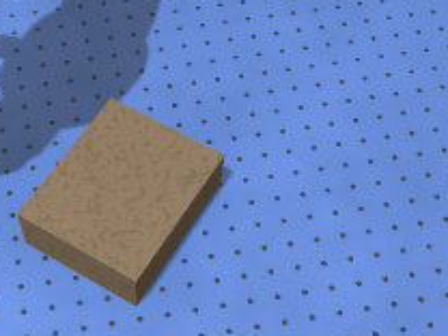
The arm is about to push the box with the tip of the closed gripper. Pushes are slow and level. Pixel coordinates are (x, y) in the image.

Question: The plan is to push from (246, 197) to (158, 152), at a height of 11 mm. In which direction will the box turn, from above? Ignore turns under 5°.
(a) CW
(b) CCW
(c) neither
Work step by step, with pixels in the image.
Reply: In the image, it goes mostly left.
The center of mass is at (123, 199).
The push's line passes above the center of mass.
Pushing left, above the center of mass, turns it counterclockwise.
Answer: b
